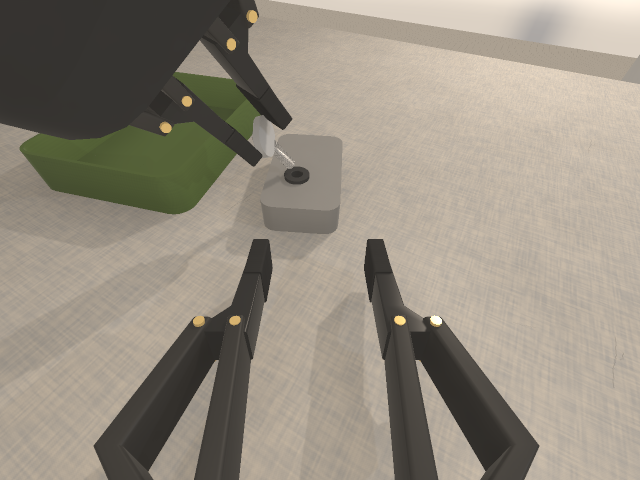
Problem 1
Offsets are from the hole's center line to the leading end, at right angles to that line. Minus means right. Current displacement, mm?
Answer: 4 mm
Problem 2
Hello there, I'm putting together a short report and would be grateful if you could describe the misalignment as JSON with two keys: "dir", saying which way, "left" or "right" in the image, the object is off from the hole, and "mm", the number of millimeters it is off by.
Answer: {"dir": "left", "mm": 4}
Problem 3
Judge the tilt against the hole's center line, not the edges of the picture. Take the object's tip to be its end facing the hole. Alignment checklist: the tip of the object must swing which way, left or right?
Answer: left
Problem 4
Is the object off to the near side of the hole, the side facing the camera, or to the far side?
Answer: far
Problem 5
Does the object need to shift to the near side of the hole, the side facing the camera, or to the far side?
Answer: near
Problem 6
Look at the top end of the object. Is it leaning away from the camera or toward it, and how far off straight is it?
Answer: Toward the camera, 25.1 degrees
